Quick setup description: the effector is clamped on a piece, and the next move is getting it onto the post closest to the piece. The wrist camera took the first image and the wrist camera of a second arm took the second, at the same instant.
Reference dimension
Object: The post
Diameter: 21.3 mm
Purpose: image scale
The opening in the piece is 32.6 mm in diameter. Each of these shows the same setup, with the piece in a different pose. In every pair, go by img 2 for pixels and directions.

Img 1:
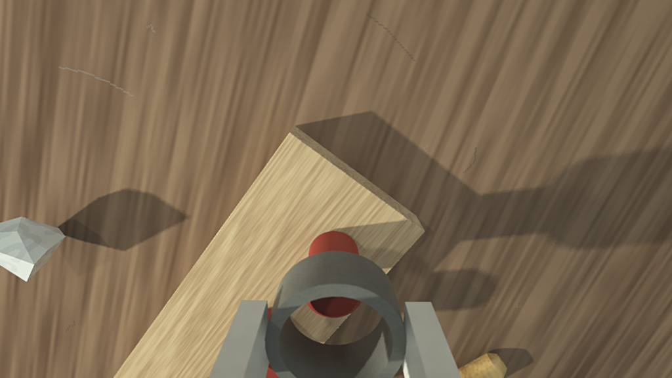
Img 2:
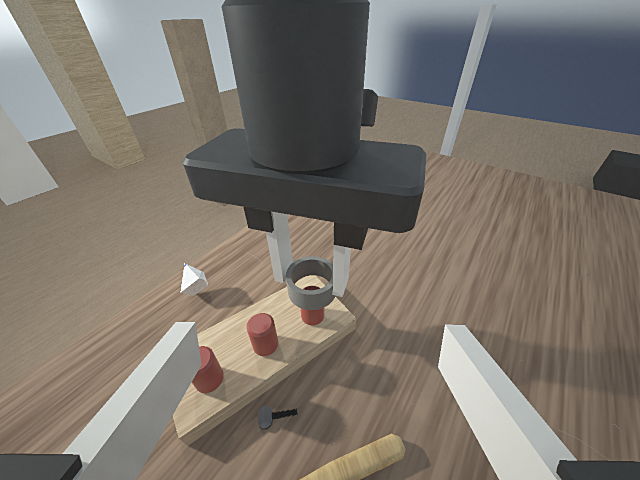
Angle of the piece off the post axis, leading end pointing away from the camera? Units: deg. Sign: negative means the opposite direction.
0
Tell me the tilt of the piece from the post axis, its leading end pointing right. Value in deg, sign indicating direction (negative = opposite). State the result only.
0
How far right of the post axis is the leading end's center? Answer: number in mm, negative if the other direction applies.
0.8

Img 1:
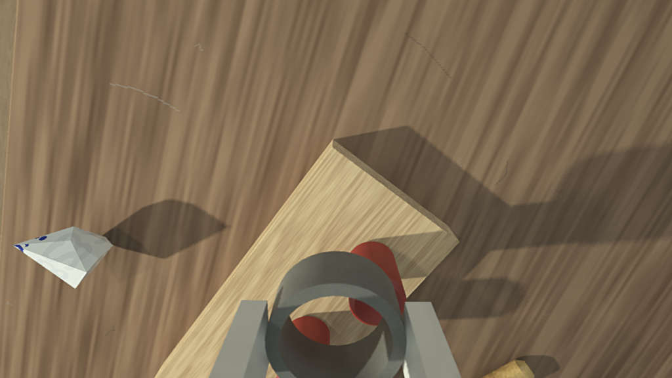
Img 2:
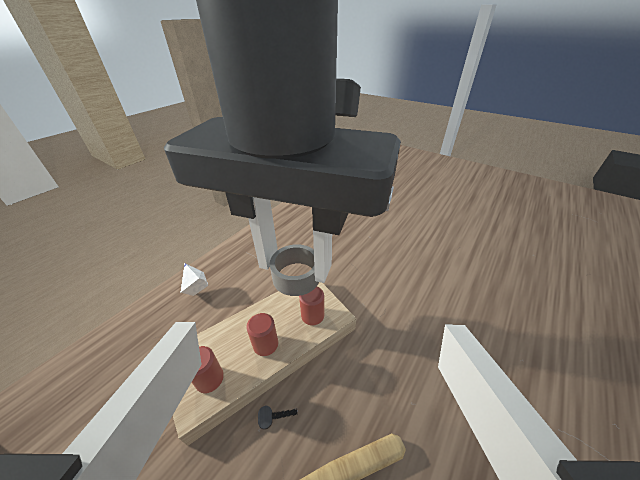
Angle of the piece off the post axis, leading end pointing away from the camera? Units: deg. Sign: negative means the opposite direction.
0
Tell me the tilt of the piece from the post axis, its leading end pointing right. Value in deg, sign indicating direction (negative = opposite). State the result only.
0
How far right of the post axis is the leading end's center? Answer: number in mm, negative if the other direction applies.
-11.6

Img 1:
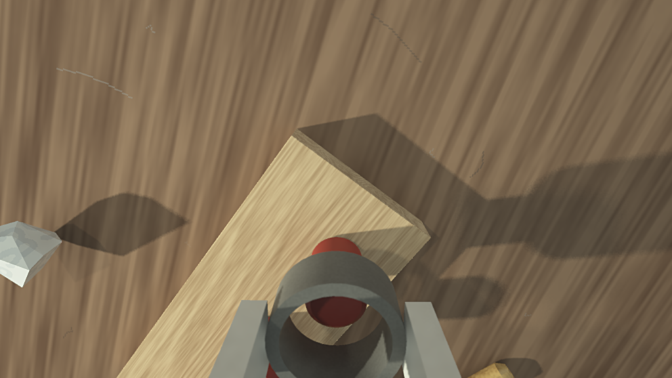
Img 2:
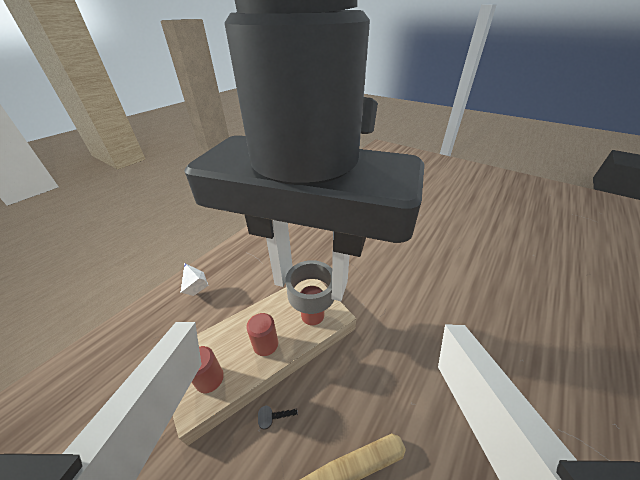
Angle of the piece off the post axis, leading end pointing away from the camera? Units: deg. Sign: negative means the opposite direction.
0
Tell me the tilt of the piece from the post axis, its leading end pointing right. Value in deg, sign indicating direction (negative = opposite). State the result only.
0
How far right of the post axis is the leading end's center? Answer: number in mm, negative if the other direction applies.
0.0

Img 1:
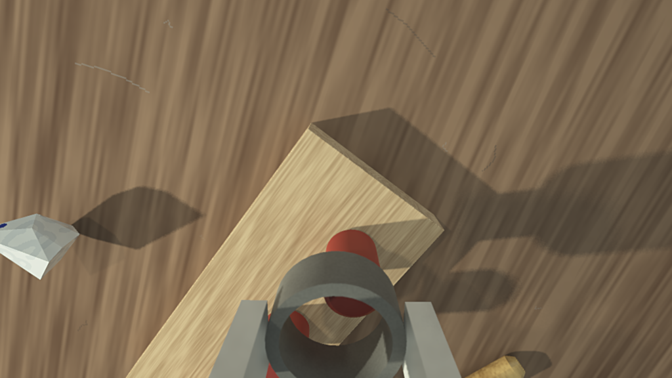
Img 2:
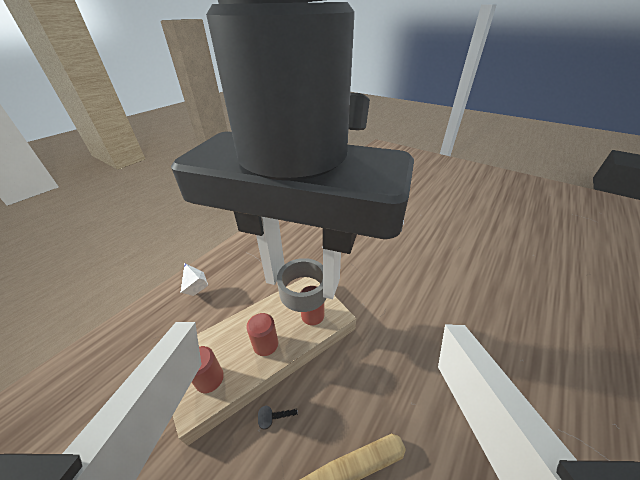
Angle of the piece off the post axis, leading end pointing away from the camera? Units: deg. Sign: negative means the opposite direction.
0
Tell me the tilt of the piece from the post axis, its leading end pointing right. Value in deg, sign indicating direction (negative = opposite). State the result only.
0
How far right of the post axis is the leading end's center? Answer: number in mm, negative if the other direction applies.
-6.5

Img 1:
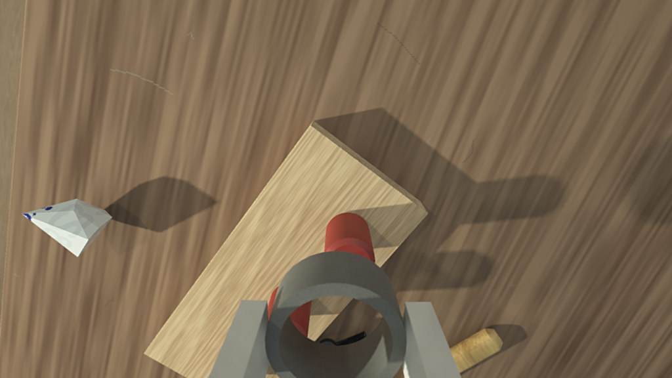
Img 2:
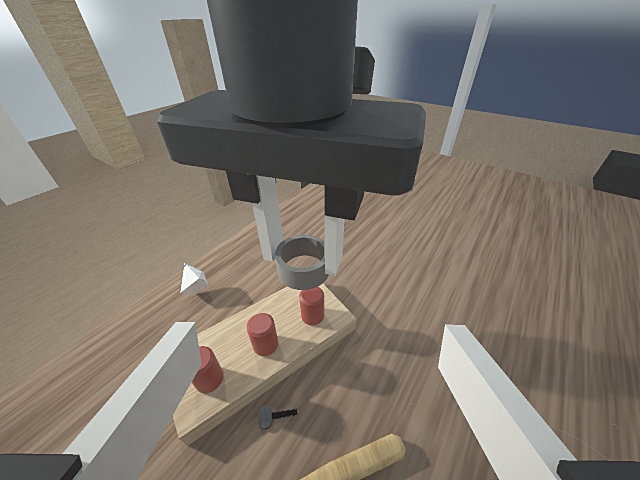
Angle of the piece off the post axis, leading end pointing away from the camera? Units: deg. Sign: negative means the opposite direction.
0
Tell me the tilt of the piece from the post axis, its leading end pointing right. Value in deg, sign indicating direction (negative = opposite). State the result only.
0
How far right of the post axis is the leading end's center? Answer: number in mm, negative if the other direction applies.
-5.0
